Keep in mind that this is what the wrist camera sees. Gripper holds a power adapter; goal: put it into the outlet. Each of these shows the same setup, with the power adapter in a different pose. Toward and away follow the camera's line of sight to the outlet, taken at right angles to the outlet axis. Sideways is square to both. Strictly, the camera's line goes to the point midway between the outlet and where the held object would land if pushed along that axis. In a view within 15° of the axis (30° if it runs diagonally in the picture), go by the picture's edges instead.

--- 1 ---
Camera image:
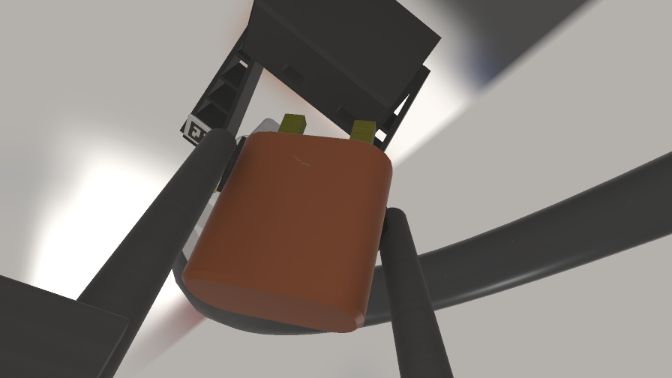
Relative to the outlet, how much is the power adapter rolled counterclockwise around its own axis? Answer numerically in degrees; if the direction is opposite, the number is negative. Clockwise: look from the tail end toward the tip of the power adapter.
30
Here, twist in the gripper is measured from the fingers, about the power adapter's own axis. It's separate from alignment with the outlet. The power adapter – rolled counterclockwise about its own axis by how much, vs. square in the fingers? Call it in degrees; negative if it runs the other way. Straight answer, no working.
30
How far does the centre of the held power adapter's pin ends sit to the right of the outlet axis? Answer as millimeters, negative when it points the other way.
7
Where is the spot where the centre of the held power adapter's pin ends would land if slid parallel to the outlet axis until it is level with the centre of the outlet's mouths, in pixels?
[342, 106]

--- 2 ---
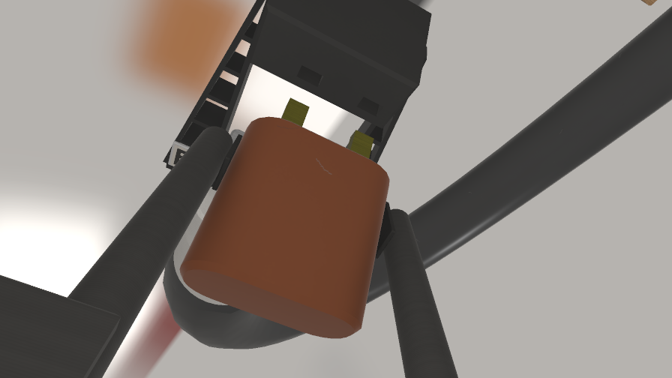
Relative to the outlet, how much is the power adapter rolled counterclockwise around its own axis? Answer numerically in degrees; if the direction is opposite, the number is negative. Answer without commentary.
0
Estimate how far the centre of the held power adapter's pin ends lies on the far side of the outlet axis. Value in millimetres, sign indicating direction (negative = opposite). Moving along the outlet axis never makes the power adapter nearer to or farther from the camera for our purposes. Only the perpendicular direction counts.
0
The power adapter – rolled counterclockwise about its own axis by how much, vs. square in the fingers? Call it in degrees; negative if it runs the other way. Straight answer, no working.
0
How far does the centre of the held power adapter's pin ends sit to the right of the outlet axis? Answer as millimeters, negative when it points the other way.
0
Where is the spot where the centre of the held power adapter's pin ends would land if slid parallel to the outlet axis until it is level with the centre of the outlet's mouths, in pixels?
[340, 91]

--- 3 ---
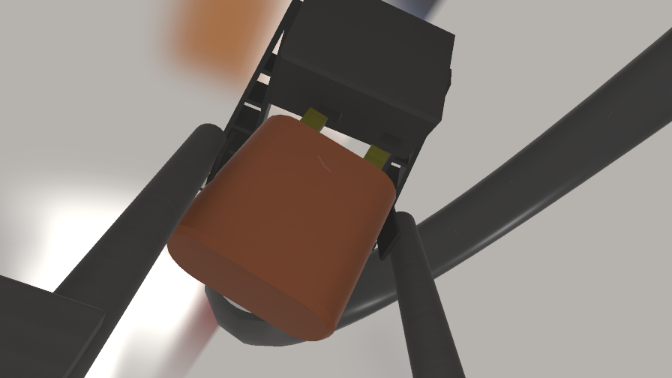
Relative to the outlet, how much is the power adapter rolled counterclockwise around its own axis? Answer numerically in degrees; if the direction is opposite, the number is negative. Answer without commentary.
2
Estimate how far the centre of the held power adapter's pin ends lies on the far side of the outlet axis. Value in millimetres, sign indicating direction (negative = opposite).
-1
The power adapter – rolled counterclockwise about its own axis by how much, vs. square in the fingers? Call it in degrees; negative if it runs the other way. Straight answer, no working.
6
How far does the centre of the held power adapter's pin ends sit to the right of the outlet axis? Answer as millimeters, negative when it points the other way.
-3
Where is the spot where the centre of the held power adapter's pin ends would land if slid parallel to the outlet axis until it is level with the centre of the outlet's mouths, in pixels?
[351, 123]

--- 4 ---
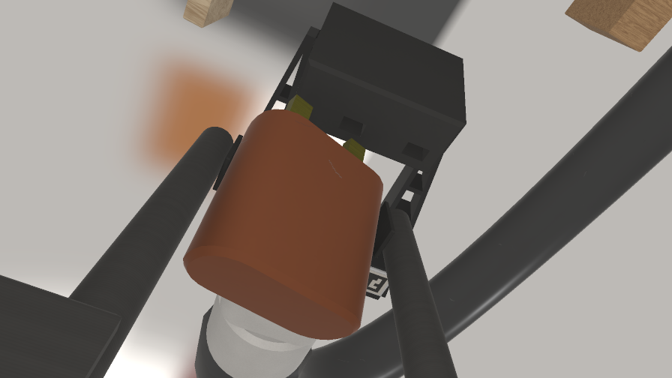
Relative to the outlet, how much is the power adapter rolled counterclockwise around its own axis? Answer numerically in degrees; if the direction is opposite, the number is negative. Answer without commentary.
-22
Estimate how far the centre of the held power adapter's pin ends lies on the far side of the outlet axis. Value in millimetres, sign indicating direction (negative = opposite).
-3
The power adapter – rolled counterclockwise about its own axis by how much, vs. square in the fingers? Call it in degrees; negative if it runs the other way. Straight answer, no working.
-16
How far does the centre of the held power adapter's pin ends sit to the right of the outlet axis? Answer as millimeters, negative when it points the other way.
-18
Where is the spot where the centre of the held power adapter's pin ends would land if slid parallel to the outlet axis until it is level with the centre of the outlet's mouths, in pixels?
[330, 120]

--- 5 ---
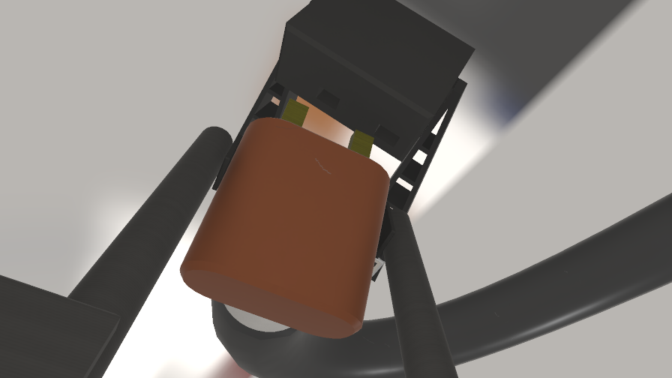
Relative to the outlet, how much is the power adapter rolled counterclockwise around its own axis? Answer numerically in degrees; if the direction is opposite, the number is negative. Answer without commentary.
-7
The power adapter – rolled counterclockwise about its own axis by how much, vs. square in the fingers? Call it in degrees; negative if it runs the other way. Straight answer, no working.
1
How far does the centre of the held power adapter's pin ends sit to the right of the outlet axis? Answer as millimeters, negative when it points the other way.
-5
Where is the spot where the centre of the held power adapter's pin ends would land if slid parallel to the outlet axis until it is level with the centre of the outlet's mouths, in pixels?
[341, 108]

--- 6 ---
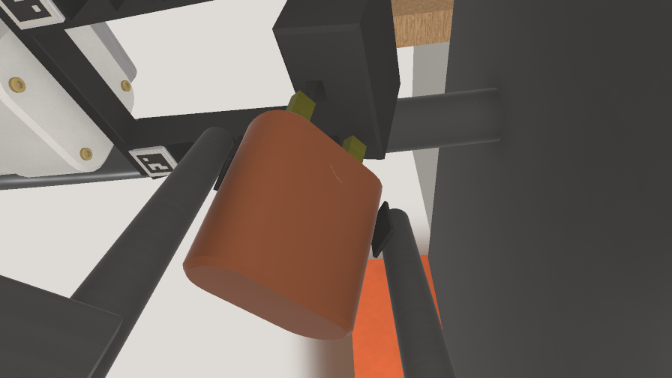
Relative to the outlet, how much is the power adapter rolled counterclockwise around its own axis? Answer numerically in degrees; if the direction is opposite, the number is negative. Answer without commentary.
35
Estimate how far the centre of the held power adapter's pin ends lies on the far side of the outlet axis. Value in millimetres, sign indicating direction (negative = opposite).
-1
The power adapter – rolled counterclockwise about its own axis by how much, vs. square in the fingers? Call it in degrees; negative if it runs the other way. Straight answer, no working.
-19
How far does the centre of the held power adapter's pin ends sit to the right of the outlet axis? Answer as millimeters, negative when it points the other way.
2
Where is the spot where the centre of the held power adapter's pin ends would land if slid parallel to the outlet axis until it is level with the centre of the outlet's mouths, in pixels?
[331, 119]

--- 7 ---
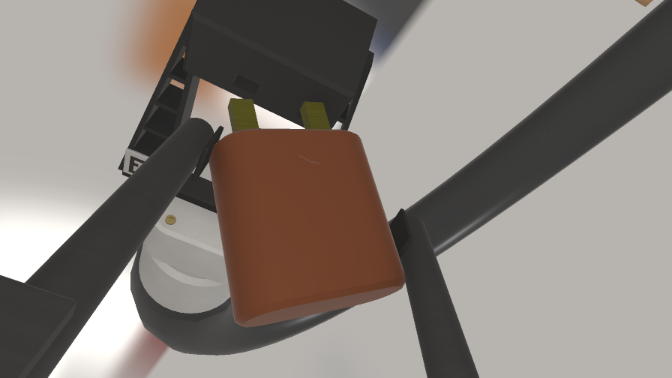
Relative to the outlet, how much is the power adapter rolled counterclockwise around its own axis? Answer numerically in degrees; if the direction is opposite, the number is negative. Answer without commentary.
0
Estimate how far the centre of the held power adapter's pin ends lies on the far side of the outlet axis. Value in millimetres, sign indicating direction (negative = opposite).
-6
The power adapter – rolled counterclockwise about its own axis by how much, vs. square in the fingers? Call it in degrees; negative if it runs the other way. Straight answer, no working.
0
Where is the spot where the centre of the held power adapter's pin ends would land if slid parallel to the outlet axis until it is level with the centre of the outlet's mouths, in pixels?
[283, 87]

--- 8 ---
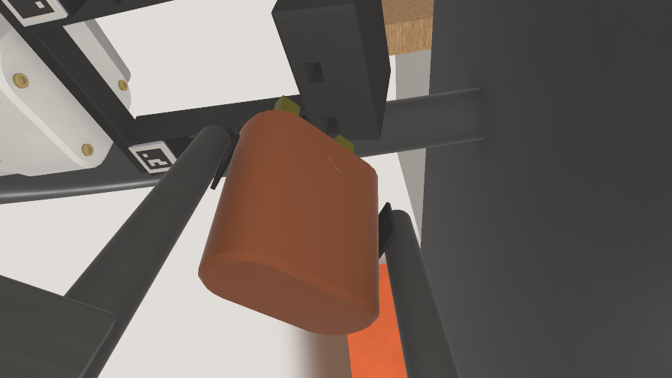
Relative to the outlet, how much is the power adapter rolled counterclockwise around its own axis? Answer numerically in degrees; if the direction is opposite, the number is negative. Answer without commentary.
36
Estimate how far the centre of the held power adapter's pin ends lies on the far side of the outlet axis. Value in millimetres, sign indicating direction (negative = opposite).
1
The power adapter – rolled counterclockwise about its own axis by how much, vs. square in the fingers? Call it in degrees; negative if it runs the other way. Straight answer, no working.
-16
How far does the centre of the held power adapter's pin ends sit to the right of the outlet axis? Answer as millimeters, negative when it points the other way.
0
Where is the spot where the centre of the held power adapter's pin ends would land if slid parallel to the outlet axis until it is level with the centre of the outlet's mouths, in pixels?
[322, 102]
